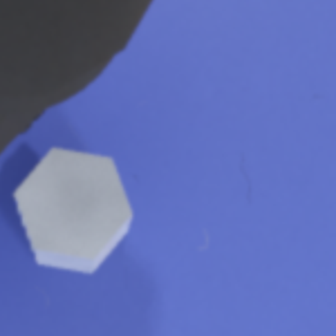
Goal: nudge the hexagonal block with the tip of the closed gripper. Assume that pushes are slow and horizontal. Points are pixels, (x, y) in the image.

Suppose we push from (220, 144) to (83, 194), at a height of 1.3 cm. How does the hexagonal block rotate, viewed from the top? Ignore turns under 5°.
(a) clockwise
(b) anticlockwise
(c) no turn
b
